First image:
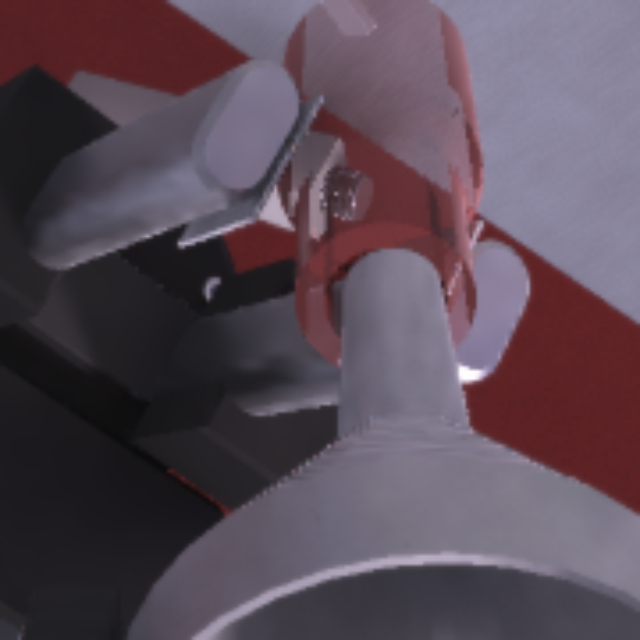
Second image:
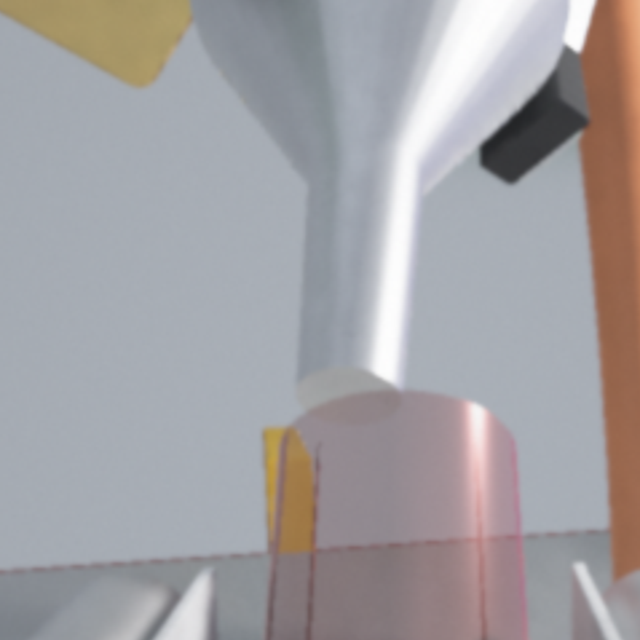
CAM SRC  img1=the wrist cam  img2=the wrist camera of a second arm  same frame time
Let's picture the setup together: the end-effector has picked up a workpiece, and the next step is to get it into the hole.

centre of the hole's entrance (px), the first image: (385, 302)
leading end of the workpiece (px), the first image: (392, 289)
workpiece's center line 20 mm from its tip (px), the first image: (401, 407)
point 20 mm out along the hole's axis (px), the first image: (390, 407)
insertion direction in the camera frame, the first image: [-0.01, -0.37, 0.93]
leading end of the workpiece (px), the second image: (348, 397)
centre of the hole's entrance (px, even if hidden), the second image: (397, 456)
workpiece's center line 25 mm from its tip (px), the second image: (364, 204)
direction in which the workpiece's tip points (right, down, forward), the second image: [-0.04, 0.83, -0.55]
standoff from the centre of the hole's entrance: 10.5 mm
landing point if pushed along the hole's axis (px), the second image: (345, 492)
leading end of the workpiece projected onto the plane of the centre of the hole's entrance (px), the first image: (389, 239)
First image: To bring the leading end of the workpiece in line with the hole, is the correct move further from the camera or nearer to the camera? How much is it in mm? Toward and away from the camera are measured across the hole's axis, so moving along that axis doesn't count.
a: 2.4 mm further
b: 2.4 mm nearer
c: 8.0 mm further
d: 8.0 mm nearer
c
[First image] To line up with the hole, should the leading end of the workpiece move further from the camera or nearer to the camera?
further
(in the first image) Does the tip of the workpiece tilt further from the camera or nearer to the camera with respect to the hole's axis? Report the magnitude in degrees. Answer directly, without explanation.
nearer, 2°
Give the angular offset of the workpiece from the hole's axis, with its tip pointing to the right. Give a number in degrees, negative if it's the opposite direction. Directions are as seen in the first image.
-1
